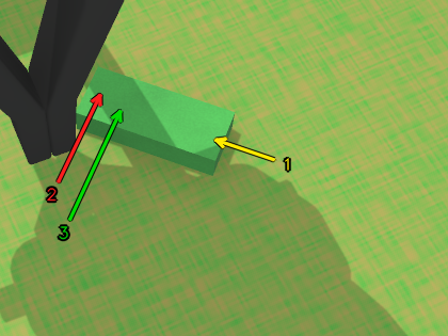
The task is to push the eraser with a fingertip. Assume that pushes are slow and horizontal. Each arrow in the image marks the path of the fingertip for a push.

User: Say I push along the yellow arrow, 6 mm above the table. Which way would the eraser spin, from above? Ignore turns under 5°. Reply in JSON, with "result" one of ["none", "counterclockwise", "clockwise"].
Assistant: {"result": "none"}
